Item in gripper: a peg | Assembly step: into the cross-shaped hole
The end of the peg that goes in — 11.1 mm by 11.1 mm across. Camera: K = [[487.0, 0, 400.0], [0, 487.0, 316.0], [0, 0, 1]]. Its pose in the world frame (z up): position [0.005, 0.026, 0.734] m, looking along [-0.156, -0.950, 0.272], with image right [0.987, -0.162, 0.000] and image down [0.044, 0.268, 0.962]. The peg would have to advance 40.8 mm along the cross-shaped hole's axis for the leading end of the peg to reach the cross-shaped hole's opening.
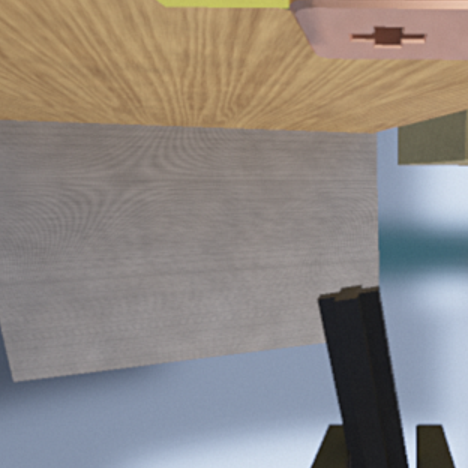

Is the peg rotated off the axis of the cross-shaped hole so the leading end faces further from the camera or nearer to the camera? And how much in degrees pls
1° further
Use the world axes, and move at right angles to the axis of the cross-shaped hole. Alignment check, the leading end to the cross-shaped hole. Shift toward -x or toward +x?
+x
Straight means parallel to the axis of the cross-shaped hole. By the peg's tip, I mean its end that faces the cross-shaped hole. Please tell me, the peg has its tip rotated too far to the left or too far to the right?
Too far to the left.
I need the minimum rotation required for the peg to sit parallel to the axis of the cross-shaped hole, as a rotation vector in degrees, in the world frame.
[-1, -9, 0]
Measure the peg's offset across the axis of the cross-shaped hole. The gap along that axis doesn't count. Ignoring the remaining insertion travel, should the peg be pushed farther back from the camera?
No.
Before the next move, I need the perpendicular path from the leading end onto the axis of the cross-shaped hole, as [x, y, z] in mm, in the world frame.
[7.5, -0.1, 0.0]
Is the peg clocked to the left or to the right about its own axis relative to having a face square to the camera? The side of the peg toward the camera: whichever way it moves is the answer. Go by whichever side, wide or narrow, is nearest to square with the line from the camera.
Left
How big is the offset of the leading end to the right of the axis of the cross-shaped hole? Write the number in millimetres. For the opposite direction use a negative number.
-7.3
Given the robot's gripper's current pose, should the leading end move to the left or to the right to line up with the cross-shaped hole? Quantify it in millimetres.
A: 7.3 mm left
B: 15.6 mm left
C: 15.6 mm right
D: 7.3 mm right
D
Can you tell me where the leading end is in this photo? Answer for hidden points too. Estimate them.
[348, 292]
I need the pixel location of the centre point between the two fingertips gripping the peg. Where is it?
[385, 464]
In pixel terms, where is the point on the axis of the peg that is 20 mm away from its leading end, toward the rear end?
[367, 393]
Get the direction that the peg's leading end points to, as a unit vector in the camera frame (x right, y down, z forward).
[-0.15, -0.95, -0.26]
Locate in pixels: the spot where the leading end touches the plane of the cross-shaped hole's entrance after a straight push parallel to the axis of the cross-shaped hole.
[341, 40]
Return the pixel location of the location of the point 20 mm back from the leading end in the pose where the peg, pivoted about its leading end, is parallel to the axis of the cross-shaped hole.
[351, 394]
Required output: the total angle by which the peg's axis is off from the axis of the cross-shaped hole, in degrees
9
